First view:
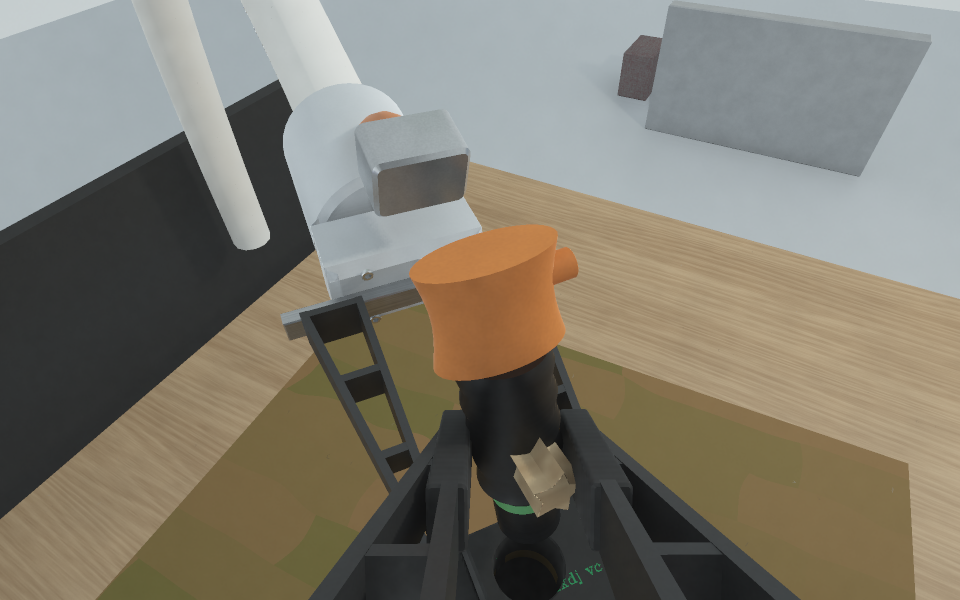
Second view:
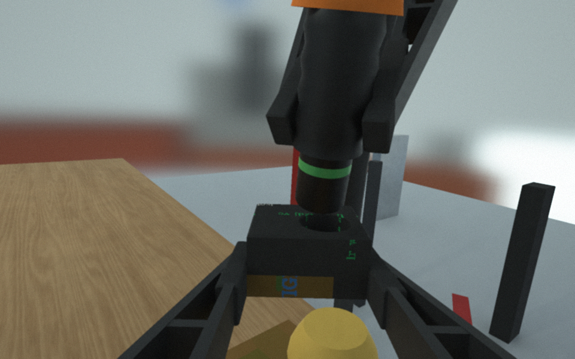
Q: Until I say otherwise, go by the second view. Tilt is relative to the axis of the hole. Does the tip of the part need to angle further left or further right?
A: Further right

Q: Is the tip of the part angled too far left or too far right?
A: Too far left

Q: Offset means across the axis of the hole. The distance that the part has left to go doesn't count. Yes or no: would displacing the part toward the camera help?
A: No

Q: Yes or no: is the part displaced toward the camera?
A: Yes

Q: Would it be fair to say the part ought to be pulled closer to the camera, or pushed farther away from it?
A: pushed

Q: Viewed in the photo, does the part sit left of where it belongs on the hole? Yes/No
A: Yes

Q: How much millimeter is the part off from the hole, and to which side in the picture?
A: 2 mm to the left

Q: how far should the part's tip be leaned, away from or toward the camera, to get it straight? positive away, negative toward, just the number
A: -13.1°

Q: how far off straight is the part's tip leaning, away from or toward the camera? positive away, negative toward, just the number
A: +13.1°
